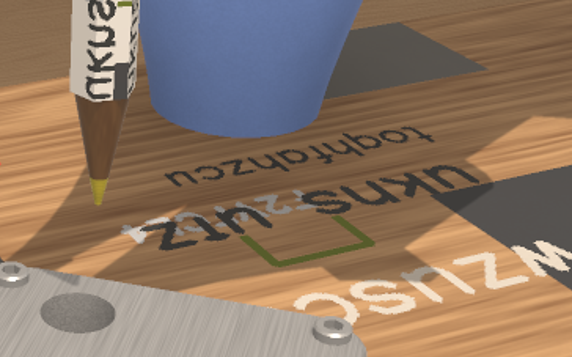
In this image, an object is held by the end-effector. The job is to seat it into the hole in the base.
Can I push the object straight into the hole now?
No. Move the object 2.3 mm to the left and 1.1 mm nearer to the camera. Then slide it straight in.
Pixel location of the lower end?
[97, 203]
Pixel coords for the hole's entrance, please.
[77, 312]
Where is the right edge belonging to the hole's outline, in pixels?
[115, 314]
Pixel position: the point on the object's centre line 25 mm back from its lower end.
[104, 42]
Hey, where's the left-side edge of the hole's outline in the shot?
[40, 310]
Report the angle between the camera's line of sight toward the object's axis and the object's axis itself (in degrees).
62°
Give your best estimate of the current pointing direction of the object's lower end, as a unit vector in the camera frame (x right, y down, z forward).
[0.00, 0.87, 0.49]
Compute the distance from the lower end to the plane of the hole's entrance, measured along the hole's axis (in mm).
18.2 mm
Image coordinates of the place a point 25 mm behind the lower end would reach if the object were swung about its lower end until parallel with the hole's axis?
[104, 42]
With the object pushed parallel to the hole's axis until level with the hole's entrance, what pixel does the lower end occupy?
[93, 309]
